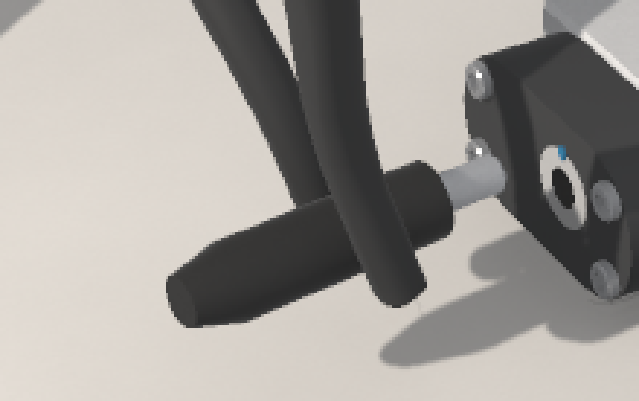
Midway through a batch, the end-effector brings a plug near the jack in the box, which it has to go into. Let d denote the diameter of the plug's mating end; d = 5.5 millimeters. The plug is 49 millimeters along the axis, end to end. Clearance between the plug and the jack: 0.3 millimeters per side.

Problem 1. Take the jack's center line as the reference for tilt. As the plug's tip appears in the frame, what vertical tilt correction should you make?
Tip tilted down
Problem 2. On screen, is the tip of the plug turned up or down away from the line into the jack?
up
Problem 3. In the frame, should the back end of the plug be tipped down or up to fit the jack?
up
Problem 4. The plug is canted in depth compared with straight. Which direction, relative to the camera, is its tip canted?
Away from the camera
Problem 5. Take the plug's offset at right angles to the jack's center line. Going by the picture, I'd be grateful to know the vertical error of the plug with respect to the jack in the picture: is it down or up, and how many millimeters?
Up, 5.0 mm
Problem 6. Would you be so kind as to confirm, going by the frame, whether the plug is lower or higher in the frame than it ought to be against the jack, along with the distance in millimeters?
Higher, 5.0 mm
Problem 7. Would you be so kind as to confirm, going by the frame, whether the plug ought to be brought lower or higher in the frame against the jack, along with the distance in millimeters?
Lower, 5.0 mm
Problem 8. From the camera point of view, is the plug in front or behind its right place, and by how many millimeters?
In front, 3.9 mm
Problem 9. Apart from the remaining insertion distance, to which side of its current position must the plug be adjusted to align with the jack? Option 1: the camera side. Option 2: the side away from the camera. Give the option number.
2
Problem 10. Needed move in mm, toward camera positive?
-3.9 mm
